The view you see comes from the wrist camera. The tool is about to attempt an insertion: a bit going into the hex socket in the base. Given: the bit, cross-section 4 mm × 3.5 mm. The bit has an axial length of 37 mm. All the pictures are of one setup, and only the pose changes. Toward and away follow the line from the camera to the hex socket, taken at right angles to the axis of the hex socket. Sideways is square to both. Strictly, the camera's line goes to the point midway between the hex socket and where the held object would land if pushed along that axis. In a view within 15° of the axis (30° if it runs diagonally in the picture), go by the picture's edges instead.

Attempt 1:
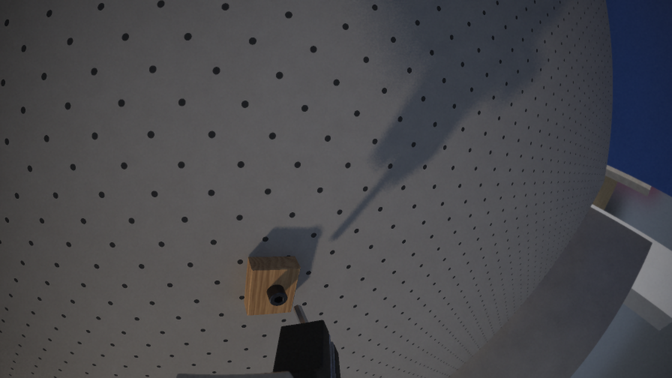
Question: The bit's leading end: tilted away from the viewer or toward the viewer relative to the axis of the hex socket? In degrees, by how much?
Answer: 10° away

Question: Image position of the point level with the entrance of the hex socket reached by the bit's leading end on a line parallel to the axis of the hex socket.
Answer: (296,305)

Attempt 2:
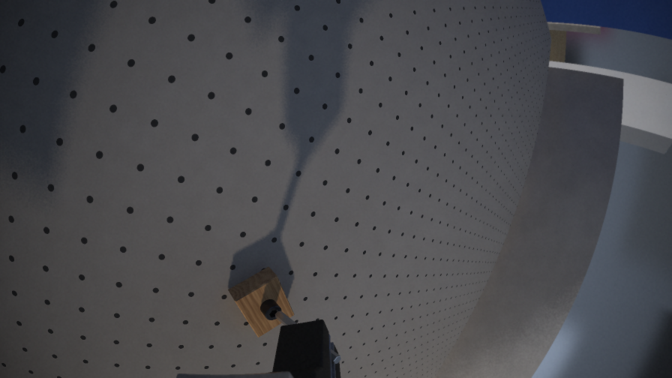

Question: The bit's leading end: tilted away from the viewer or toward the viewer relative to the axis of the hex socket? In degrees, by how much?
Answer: 3° away

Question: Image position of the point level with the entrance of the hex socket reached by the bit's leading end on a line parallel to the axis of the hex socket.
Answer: (277,312)

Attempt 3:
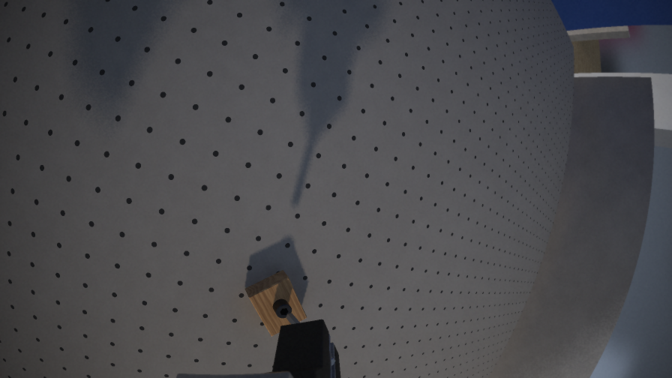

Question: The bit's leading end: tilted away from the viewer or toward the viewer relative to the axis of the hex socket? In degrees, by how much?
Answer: 3° away

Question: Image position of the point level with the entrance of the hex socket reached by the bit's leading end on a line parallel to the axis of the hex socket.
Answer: (283,307)

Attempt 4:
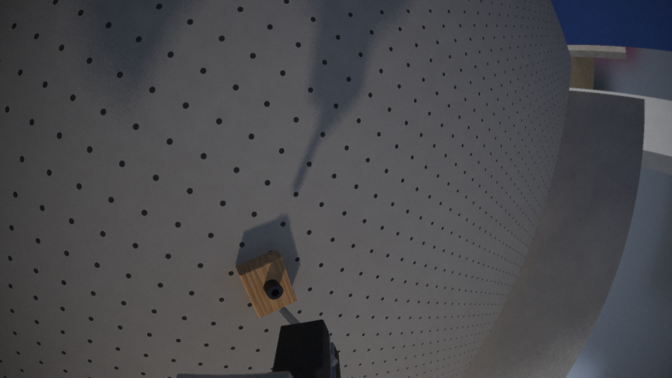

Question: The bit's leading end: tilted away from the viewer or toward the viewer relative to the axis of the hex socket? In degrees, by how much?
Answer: 3° toward

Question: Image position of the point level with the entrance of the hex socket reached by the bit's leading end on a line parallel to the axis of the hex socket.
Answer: (275,298)

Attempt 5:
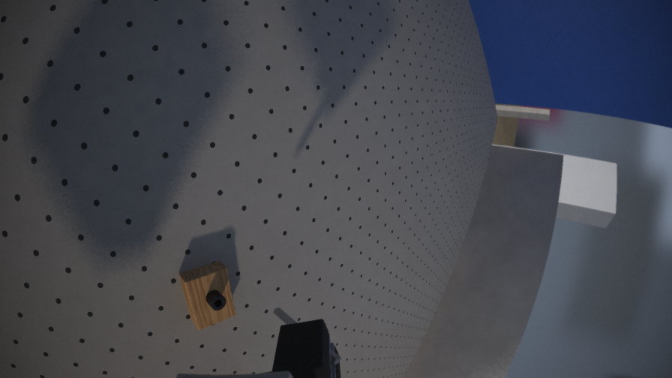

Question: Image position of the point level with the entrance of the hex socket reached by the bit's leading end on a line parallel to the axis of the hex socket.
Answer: (251,290)

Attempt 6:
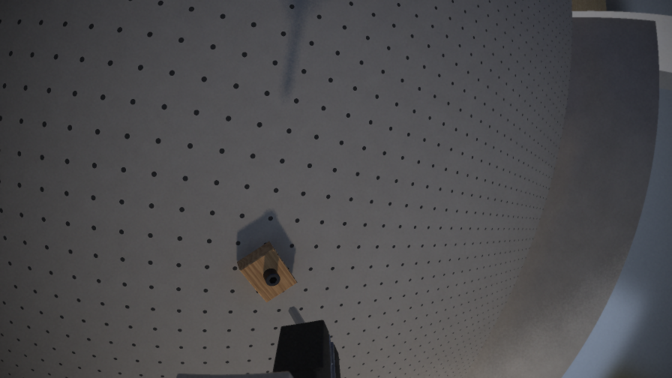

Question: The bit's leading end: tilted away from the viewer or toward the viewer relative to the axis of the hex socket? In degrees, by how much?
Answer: 3° away

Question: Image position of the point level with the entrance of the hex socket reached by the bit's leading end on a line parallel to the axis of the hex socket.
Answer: (273,276)

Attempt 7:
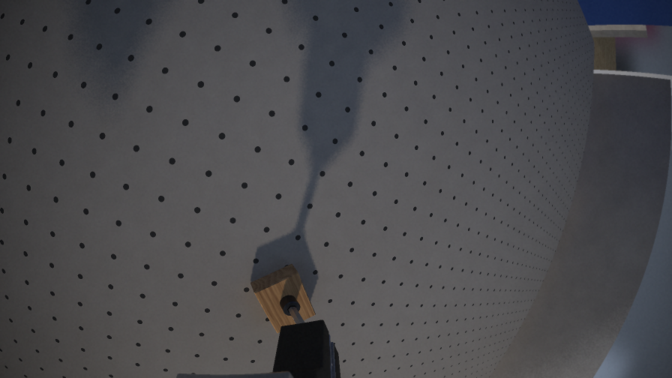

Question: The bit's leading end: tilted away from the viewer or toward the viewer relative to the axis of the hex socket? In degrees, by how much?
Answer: 0°

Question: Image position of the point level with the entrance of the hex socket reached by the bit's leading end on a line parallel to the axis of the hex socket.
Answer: (292,309)

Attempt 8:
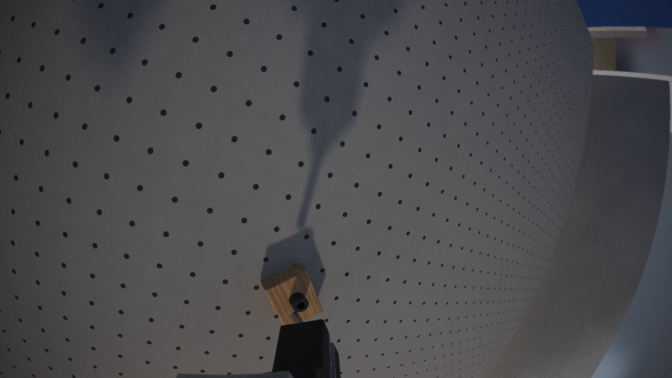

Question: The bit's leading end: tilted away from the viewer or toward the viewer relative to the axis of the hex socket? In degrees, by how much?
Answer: 6° away

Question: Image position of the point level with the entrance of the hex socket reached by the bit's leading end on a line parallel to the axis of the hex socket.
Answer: (292,310)
